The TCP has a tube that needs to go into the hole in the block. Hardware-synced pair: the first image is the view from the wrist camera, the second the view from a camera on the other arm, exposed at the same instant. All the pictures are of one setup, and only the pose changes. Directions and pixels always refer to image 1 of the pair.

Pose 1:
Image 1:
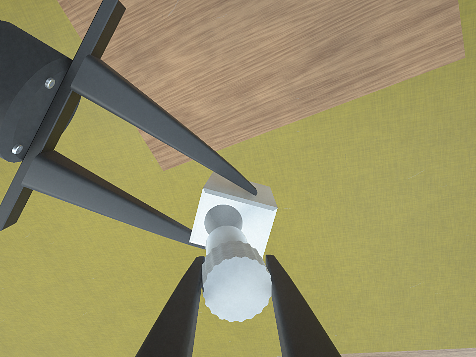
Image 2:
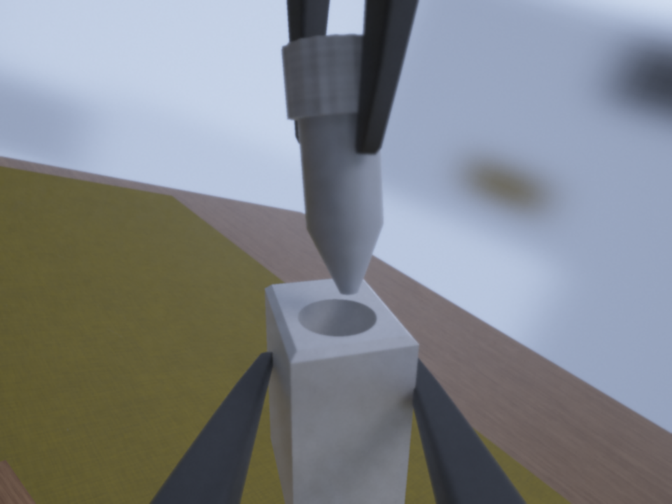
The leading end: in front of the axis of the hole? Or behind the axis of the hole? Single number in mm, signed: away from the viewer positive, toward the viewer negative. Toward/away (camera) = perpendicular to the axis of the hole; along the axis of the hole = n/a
3
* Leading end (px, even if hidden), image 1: (223, 233)

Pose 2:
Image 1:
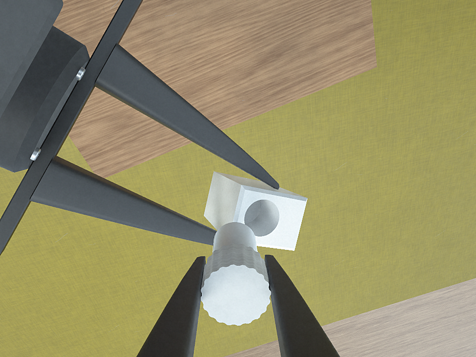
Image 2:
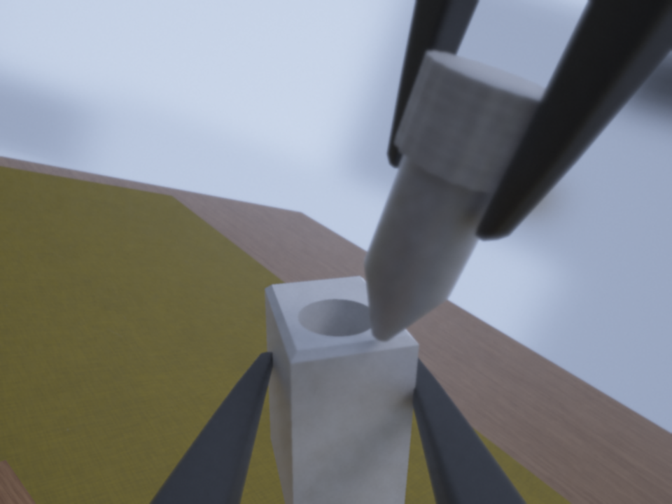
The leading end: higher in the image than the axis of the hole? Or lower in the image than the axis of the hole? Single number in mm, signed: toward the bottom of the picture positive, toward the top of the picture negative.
2
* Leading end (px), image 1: (234, 226)
